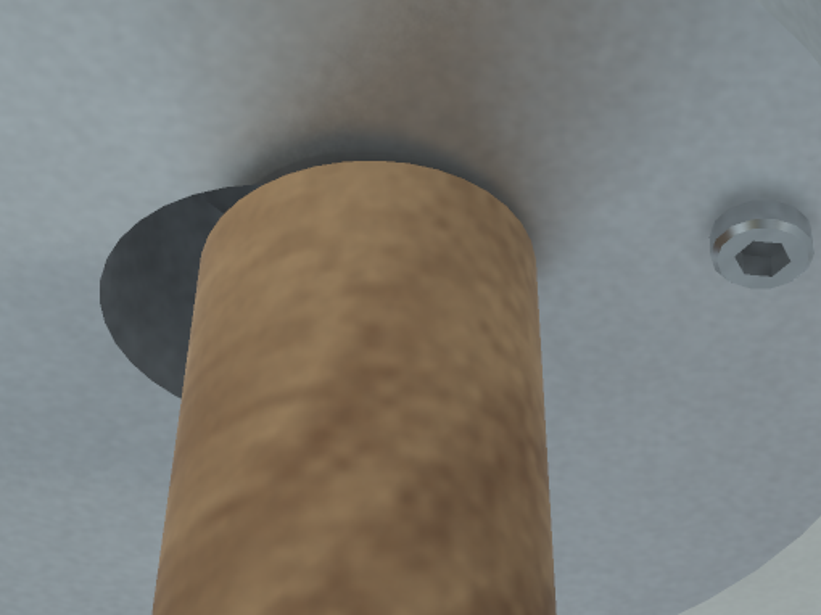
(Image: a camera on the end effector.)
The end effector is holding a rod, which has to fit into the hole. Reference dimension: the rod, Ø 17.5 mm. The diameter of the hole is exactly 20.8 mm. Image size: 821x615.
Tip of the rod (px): (371, 275)
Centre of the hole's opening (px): (295, 316)
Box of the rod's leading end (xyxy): [200, 161, 535, 376]
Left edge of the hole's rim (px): (99, 288)
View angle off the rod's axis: 49°
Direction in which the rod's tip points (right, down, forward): [-0.13, -0.66, 0.74]
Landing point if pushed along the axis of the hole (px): (373, 262)
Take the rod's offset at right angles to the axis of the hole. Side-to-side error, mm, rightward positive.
4 mm
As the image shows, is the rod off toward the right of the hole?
Yes
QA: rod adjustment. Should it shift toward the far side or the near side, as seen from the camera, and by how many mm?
Far side, 5 mm
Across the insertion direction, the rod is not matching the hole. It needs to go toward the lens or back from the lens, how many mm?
Back from the lens, 5 mm.
